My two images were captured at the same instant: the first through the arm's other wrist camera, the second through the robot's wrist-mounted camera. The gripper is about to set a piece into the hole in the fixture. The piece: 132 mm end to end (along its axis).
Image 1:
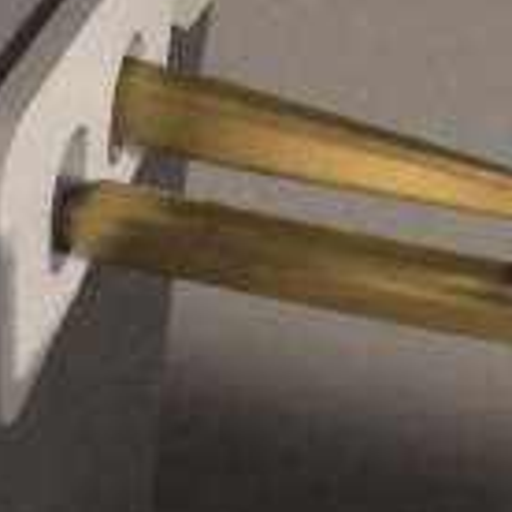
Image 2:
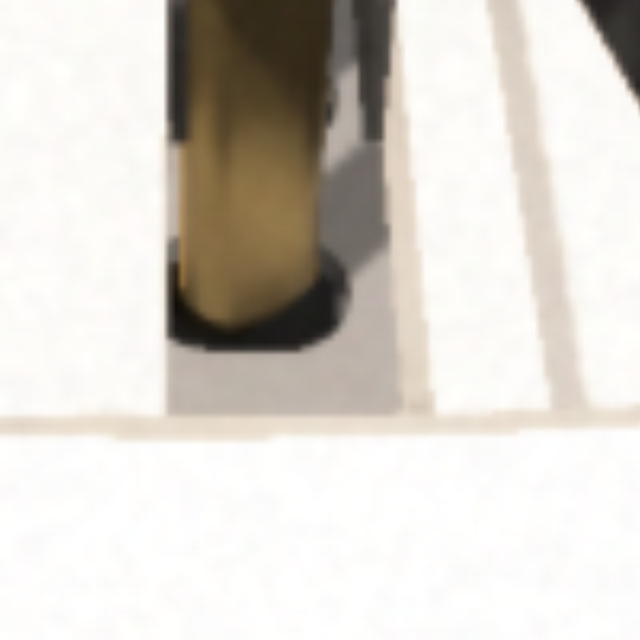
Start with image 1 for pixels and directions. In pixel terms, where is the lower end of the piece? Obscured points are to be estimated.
(65, 212)
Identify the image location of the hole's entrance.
(68, 200)
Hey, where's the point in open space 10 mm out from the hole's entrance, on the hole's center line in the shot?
(157, 223)
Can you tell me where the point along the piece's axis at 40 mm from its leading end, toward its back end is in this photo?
(439, 290)
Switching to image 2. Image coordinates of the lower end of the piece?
(247, 306)
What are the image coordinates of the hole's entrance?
(245, 290)
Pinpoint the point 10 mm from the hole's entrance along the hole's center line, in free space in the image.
(253, 215)
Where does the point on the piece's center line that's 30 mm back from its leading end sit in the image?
(255, 60)
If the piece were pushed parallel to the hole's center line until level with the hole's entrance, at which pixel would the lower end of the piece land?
(247, 308)
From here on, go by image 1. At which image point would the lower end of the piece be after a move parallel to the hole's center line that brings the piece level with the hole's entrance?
(63, 211)
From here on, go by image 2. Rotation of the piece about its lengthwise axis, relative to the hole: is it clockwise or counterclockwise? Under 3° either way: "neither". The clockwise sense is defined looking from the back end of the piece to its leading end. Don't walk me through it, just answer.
Counterclockwise
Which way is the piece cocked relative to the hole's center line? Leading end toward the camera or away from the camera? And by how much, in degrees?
0°
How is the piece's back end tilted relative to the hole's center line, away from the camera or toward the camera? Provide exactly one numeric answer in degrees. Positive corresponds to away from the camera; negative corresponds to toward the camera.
0
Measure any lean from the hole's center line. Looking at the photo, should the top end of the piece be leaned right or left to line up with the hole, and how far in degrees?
Right, 3°
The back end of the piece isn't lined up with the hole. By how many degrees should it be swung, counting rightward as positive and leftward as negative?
+3°
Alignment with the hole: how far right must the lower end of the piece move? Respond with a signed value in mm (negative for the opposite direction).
-0.3
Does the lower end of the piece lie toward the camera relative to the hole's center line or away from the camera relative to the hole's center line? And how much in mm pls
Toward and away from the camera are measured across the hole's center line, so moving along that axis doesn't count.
Toward, 1.8 mm
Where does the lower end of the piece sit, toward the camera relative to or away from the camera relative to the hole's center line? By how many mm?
Toward, 1.8 mm
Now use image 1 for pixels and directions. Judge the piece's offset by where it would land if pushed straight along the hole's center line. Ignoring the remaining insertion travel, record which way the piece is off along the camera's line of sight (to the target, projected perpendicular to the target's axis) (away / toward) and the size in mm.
Toward, 1.3 mm
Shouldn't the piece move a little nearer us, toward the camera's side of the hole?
No
